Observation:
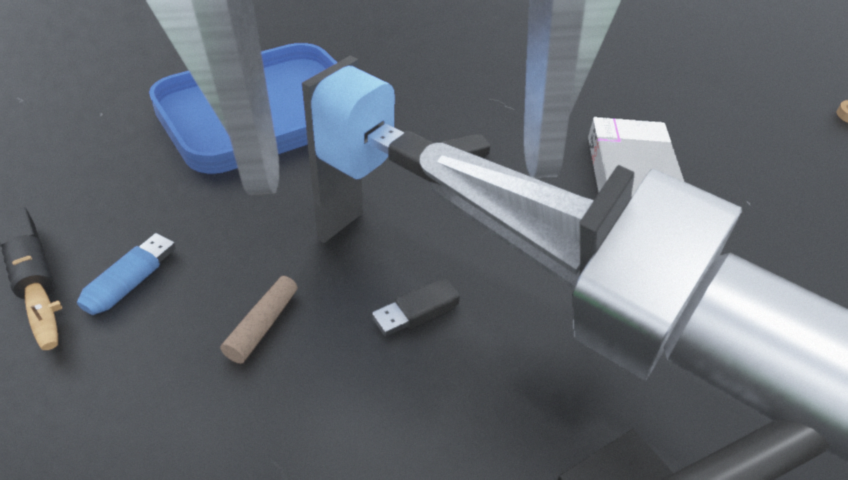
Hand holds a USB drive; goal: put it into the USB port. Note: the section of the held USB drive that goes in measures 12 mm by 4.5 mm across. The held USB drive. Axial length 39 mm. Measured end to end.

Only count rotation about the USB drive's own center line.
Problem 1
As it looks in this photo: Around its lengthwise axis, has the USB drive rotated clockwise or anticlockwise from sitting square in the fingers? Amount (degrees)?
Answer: 25° clockwise
